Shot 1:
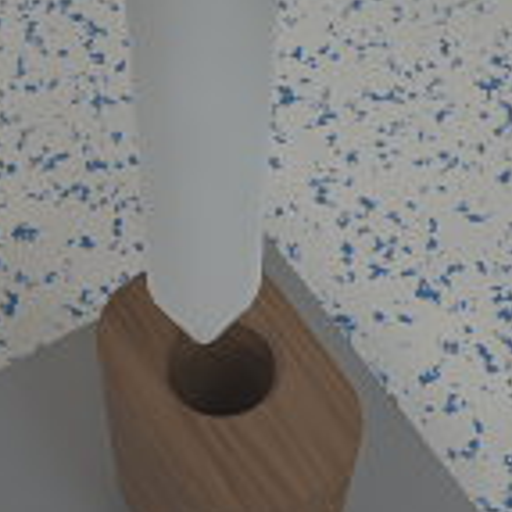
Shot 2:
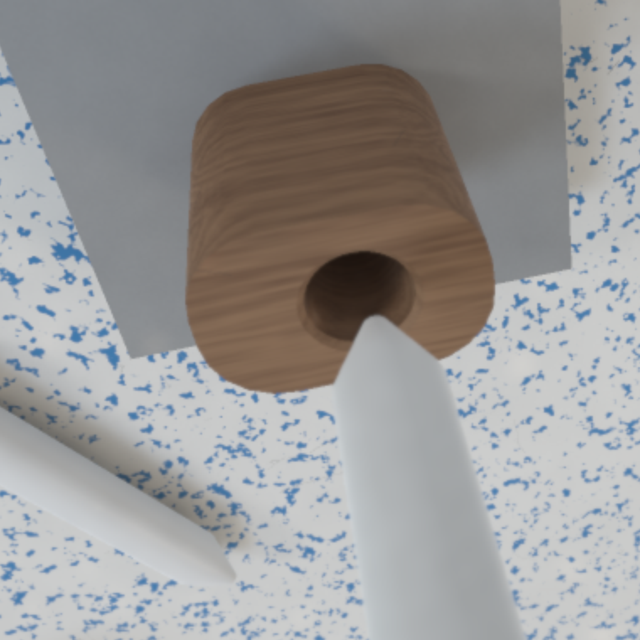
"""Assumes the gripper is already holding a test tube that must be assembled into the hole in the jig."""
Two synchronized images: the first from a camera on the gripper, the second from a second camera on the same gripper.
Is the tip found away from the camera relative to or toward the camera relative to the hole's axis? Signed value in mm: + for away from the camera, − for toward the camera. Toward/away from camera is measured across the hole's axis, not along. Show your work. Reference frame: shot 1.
Shot 1: tip at (203, 331), hole at (220, 363)
Shot 2: tip at (375, 326), hole at (361, 302)
Let g be the gap along the axis, d the offset away from shot 1's camera, and s the offset to the right in shot 1
s ≈ -2.5 mm
In shot 1 it looks 4.4 mm out along the axis: 0.5 g + 0.87 d + 0.01 s = 4.4
In shot 2 it looks 1.3 mm across the axis (right is positive): 0.85 d - 0.52 s = 1.3
Solving: g = 8.9 mm, d = 0.0 mm
So: 0.0

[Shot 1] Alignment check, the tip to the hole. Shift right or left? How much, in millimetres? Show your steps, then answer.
Tip at (203, 331), hole at (220, 363)
Gap along the axis ≈ 8.8 mm
Pushed straight in, it lands at (203, 363)
Its miss has a component of 17.0 px left
Scale that way ≈ 6.79 px/mm
Offset = 17.0 / 6.79 = 2.5 mm
So: Right, 2.5 mm

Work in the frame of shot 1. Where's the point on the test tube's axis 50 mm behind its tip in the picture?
(202, 73)

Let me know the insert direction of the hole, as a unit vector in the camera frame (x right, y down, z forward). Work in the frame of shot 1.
[-0.02, 0.39, 0.92]

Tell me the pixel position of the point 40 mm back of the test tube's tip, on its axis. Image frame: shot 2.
(428, 558)

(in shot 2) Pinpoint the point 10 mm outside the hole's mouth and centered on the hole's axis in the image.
(369, 345)

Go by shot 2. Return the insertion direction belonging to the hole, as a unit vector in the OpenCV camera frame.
[-0.19, -0.60, 0.78]

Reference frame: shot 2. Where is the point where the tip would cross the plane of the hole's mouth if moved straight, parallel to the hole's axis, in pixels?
(368, 289)

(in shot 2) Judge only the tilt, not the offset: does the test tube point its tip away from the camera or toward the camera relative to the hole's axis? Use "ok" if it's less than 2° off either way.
ok
